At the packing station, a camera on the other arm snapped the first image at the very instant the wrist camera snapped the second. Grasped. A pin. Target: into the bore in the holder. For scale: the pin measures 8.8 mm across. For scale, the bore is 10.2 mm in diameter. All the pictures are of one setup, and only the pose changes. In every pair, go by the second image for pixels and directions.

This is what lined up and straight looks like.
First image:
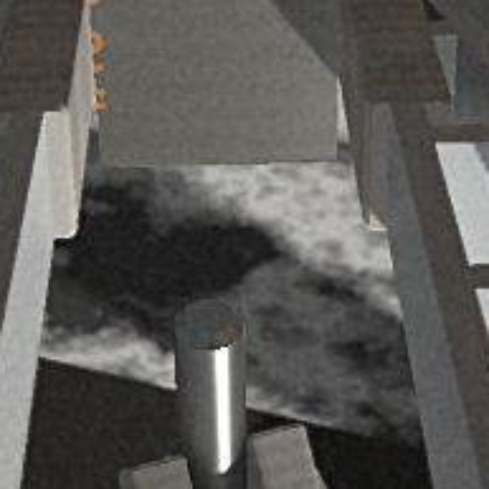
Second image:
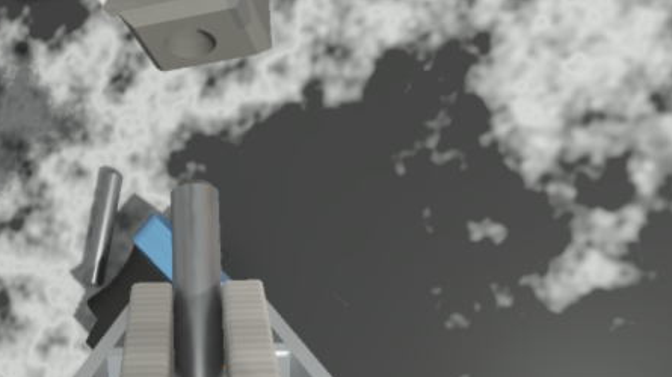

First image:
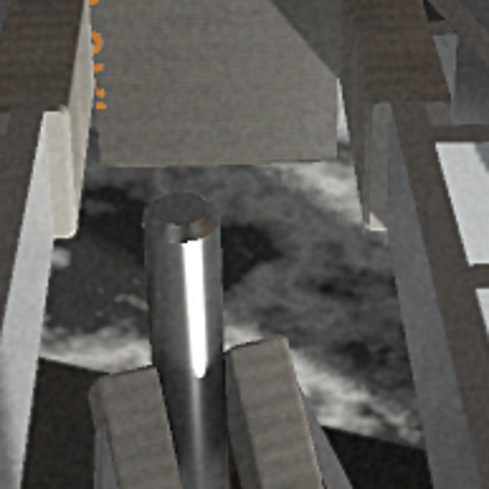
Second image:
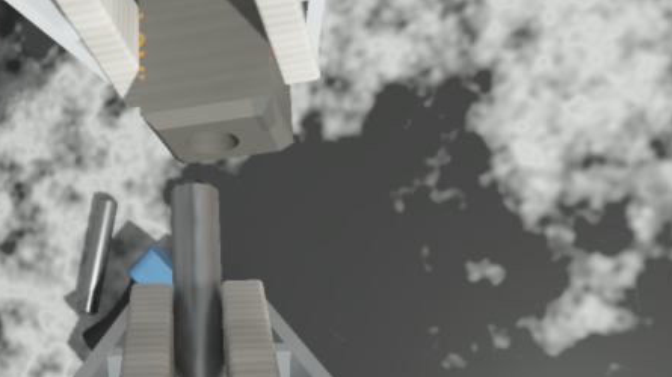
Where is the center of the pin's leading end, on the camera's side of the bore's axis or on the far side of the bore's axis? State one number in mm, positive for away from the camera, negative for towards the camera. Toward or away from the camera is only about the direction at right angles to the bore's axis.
-2.9
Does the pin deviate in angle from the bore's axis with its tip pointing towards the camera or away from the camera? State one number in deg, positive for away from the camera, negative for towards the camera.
2
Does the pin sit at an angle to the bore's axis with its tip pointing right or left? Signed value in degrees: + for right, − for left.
0
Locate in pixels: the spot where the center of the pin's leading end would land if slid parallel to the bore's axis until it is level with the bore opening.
[192, 136]
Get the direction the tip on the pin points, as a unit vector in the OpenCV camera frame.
[-0.03, -0.96, 0.27]

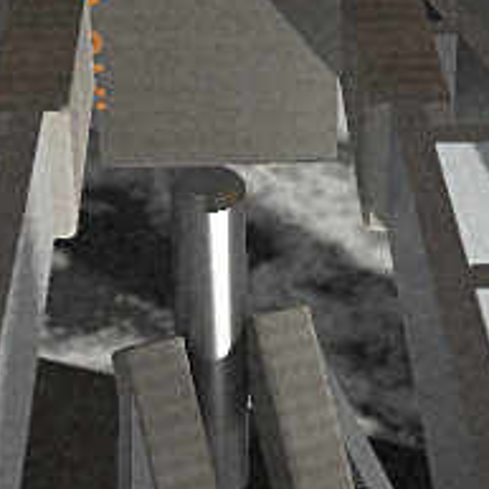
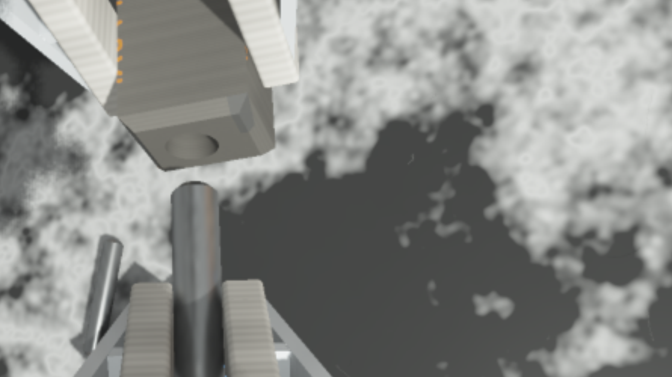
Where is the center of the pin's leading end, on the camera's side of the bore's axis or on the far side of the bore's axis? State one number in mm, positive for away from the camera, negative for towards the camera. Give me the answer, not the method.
-0.1
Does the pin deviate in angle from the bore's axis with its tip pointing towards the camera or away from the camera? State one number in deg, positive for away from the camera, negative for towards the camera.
0
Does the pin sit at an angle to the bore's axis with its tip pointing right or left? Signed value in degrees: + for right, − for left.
0
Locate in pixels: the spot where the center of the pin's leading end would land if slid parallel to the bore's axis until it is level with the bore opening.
[193, 146]
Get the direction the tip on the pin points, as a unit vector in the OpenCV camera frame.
[-0.03, -0.95, 0.31]

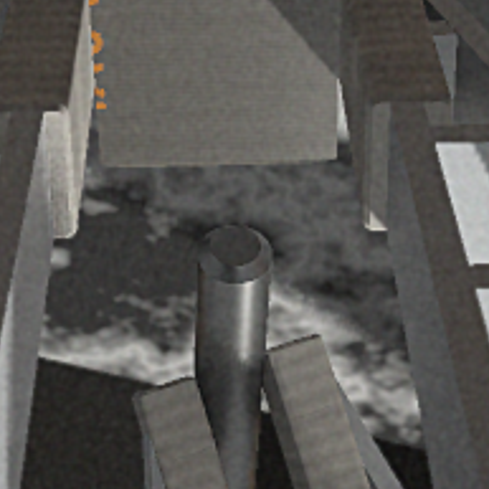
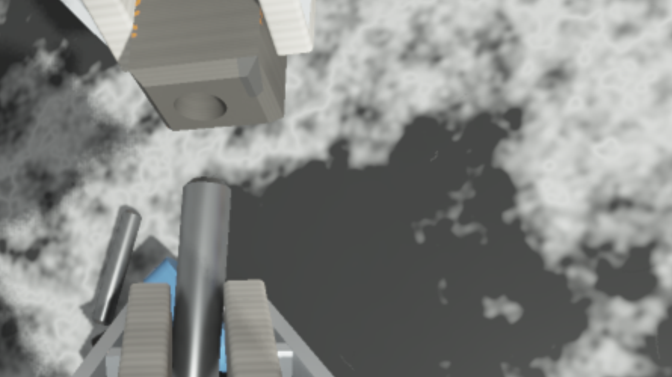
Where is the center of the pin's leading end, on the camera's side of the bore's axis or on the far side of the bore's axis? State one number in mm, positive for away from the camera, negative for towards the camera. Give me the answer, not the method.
-3.1
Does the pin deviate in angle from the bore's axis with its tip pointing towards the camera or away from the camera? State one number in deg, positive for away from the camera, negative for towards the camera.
-9
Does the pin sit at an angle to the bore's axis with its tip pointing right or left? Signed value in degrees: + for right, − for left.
0
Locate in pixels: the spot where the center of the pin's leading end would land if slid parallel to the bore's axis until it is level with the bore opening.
[213, 99]
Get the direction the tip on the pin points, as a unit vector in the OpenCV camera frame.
[0.07, -0.99, 0.16]

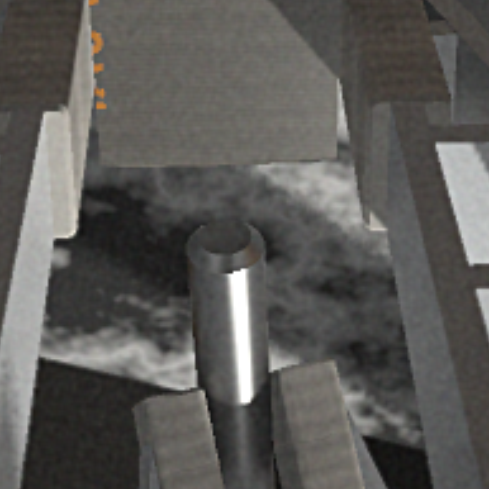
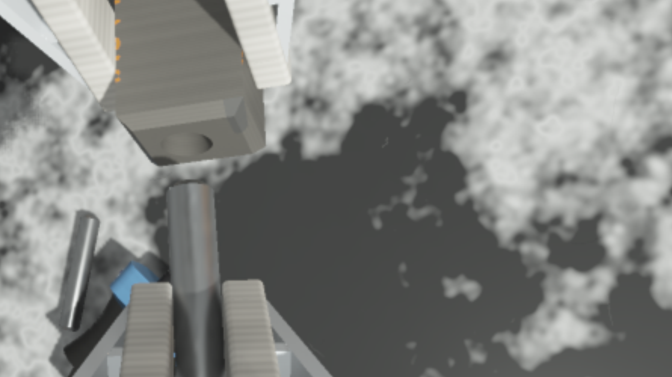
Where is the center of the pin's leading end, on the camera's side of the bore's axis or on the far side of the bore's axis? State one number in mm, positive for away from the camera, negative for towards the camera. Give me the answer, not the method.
-6.9
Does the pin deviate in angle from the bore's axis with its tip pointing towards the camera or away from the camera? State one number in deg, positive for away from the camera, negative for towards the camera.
0
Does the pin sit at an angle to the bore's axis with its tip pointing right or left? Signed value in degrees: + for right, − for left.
-2
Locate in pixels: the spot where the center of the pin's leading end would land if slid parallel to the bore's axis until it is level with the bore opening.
[187, 128]
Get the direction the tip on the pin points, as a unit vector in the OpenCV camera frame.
[-0.07, -0.96, 0.26]
